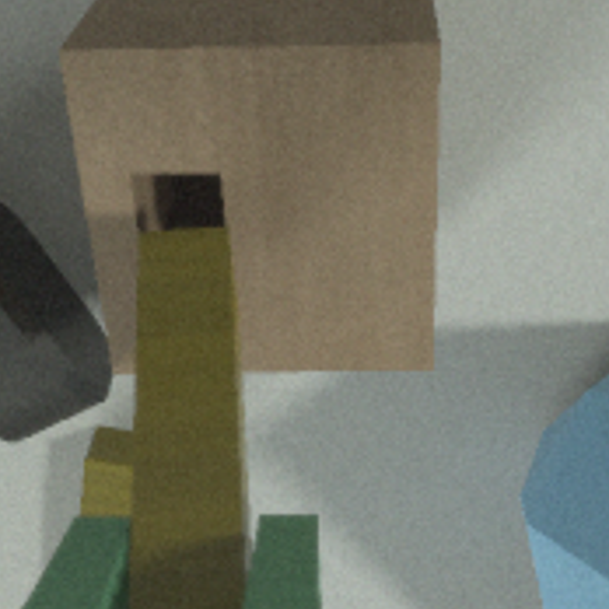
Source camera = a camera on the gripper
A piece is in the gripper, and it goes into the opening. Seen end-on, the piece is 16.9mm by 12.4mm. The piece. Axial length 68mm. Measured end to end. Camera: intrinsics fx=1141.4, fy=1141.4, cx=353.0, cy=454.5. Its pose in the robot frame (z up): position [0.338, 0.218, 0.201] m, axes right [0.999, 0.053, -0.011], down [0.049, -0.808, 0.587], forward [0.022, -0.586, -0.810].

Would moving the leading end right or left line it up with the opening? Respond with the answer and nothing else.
Left
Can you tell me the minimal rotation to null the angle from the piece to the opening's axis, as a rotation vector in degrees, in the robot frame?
[-16, -7, 0]
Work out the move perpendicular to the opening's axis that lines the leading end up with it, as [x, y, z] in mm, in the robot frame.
[-2.3, 2.7, 0.0]
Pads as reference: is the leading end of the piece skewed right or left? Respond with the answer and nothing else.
Left
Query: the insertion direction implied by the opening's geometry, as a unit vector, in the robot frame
[0.00, 0.00, -1.00]
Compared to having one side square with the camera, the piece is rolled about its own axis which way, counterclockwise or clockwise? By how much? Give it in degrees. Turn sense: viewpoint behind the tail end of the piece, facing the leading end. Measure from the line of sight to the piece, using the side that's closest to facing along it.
Counterclockwise, 6 degrees
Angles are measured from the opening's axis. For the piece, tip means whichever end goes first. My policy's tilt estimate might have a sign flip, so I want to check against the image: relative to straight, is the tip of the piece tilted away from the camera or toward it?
The tip is tilted toward the camera.
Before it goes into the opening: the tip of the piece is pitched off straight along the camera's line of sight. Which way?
Toward the lens
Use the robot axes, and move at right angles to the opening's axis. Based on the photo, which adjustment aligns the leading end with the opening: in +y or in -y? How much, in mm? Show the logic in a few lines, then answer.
Move right ≈ -2.9 mm, along [0.96, -0.28, 0.00]
Move away from the camera ≈ -2.0 mm, along [-0.28, -0.96, 0.00]
y: -2.9 × -0.28 + -2.0 × -0.96 = 2.7 mm
Answer: +y, 2.7 mm
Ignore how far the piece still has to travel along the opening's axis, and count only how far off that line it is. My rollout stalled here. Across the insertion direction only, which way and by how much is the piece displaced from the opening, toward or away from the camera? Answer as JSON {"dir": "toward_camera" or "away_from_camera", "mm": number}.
{"dir": "away_from_camera", "mm": 2.0}
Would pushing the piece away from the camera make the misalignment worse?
Yes
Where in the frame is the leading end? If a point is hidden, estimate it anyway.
(191, 272)
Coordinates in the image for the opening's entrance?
(181, 229)
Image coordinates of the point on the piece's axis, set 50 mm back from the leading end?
(195, 567)
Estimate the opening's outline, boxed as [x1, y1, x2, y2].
[129, 172, 231, 283]
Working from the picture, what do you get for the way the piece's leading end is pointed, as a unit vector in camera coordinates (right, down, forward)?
[-0.10, -0.78, 0.61]
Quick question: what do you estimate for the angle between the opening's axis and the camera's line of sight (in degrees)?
26 degrees
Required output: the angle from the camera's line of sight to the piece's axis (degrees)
43 degrees
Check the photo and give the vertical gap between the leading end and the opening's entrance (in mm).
8.0 mm
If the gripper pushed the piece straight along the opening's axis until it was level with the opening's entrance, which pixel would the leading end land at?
(197, 247)
